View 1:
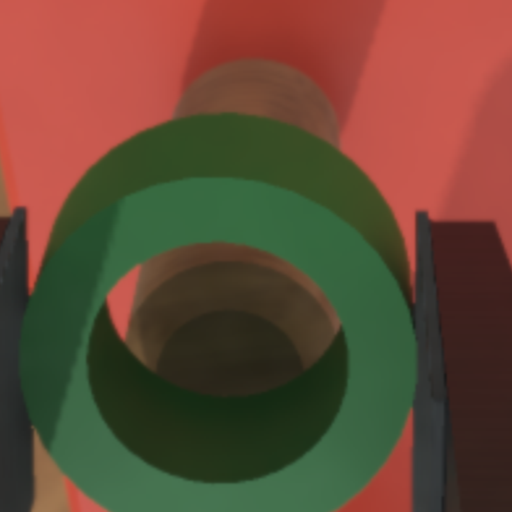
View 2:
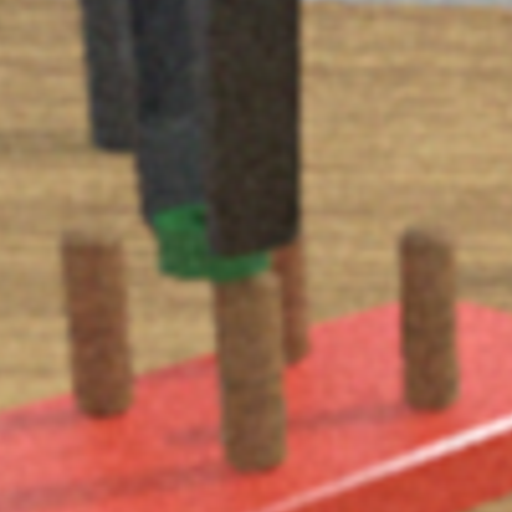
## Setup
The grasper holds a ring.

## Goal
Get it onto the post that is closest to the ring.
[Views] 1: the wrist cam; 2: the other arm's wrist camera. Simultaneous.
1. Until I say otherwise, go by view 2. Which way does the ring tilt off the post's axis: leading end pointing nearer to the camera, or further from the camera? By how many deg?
0 degrees
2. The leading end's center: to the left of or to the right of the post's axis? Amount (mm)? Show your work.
Leading end at (214, 268), post at (244, 270)
Gap along the axis ≈ 1.3 mm
Pushed straight on, it lands at (214, 275)
Its miss has a component of 30.1 px to the left
Scale that way ≈ 5.66 px/mm
Offset = 30.1 / 5.66 = 5.3 mm
Answer: 5.3 mm left
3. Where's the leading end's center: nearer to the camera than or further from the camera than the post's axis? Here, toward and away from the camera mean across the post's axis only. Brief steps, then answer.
View 2: leading end at (214, 268), post at (244, 270)
View 1: leading end at (226, 285), post at (229, 378)
Let g be the gap along the axis, d the offset away from view 2's camera, and s the offset to the right in view 2
s ≈ -5.3 mm
In view 2 it looks 0.4 mm out along the axis: 0.97 g + 0.26 d = 0.4
In view 1 it looks -0.7 mm across the axis (right is positive): 0.92 d - 0.4 s = -0.7
Solving: g = 1.2 mm, d = -3.1 mm
Answer: nearer
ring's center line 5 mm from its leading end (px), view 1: (222, 325)
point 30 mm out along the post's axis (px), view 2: (235, 108)
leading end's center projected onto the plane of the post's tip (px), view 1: (228, 275)
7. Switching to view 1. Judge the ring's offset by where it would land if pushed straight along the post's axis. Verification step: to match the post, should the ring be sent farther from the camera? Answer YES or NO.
YES
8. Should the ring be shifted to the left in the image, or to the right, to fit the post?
It should be shifted to the right.
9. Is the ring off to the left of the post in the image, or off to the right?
It's off to the left.
